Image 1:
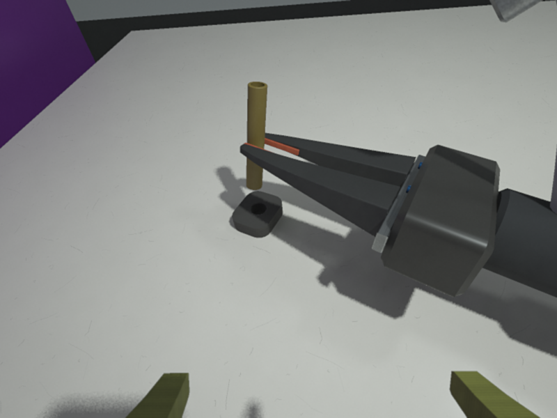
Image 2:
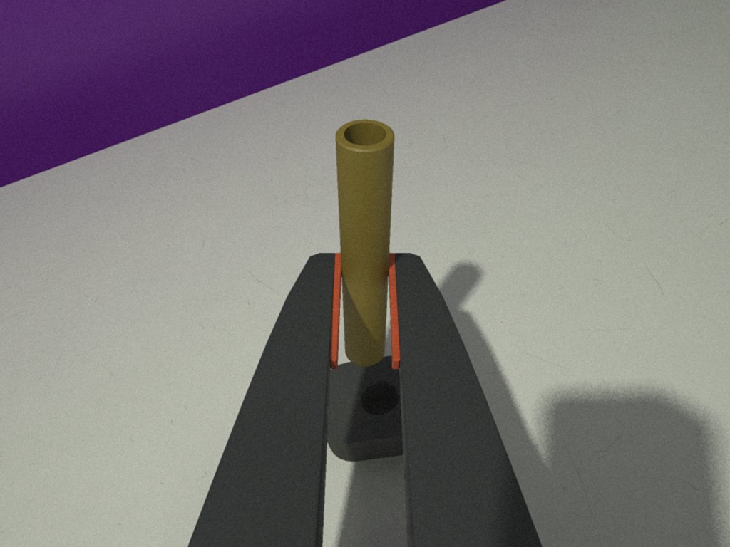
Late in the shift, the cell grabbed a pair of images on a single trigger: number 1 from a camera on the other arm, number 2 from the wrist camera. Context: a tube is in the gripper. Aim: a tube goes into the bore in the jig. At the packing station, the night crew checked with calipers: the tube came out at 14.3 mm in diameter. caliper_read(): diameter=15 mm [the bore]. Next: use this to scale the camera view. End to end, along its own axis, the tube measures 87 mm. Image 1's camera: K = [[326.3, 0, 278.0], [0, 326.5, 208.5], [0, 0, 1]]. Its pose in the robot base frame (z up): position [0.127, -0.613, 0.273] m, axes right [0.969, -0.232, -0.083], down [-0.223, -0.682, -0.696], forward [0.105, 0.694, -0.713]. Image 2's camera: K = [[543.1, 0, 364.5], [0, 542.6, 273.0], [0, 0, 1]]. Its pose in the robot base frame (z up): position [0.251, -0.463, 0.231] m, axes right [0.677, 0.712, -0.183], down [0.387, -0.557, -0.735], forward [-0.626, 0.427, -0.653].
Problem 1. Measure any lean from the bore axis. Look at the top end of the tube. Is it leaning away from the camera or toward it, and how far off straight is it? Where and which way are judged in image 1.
Away from the camera, 5 degrees
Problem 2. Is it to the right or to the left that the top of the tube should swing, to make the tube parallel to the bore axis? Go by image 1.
left
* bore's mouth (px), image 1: (258, 208)
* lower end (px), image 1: (254, 185)
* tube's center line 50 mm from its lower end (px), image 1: (255, 132)
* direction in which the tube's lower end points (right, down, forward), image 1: [-0.08, 0.78, 0.62]
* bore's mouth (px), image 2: (379, 397)
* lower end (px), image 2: (365, 349)
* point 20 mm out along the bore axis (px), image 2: (370, 365)
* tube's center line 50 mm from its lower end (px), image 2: (365, 247)
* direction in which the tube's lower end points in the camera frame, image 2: [0.00, 0.69, 0.72]
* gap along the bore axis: 29.1 mm
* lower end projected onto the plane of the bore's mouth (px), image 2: (378, 397)
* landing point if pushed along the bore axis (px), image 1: (258, 208)
